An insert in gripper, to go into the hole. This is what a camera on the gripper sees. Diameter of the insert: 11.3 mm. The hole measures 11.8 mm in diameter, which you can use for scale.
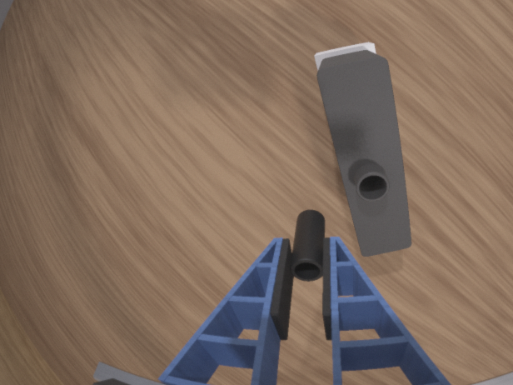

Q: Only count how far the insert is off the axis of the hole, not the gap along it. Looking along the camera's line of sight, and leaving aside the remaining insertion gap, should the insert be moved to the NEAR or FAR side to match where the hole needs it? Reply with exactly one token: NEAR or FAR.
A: NEAR

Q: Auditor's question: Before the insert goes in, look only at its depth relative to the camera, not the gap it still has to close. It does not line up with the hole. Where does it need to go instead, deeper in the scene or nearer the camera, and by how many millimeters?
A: Nearer the camera, 7.6 mm

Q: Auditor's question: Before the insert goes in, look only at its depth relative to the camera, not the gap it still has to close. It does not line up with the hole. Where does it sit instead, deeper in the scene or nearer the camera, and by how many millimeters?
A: Deeper in the scene, 7.6 mm

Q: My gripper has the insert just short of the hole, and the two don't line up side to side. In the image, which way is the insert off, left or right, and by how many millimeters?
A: Left, 26.1 mm

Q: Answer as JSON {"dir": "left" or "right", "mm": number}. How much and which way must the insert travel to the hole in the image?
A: {"dir": "right", "mm": 26.1}

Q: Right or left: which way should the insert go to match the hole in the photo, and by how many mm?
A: Right, 26.1 mm
